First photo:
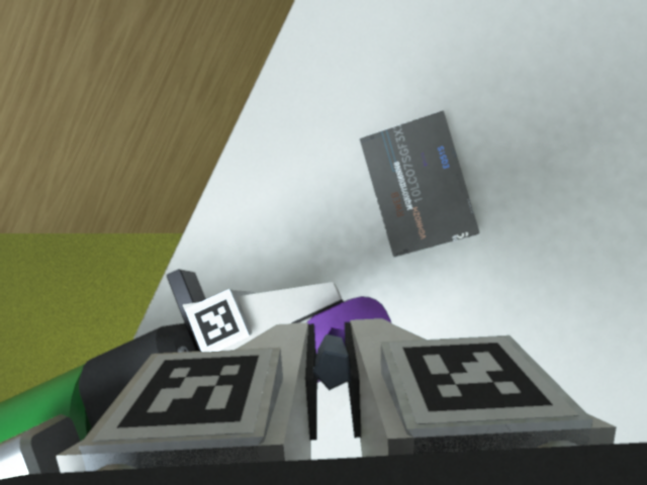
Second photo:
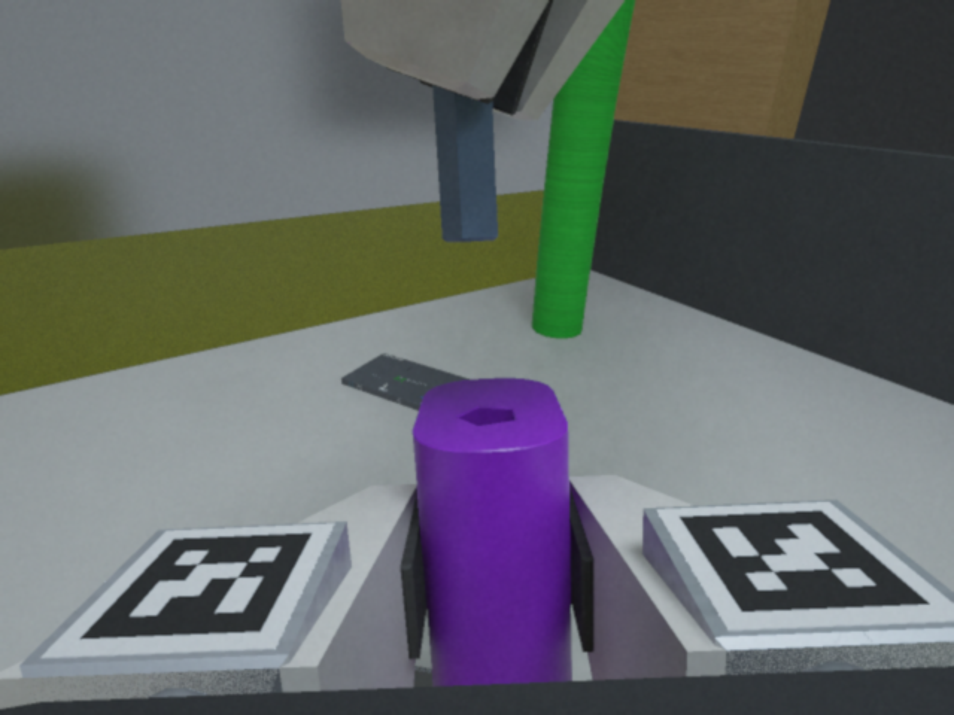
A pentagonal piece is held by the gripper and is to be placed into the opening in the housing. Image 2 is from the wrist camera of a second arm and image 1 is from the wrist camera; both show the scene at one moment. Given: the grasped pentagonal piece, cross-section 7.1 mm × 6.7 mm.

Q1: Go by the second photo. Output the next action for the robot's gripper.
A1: Move the pentagonal piece 0.8 mm to the right and 1.9 mm away from the viewer. Then guide it straight in.
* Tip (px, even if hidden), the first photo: (331, 346)
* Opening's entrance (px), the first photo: (337, 339)
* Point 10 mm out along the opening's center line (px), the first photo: (337, 342)
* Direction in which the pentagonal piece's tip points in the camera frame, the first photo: [0.01, 0.15, 0.99]
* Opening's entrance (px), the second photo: (488, 414)
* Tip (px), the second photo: (472, 241)
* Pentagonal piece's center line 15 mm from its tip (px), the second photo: (466, 108)
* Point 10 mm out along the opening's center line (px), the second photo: (484, 341)
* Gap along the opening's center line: 22.9 mm
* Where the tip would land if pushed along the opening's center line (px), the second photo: (482, 420)
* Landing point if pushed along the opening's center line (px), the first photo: (330, 339)
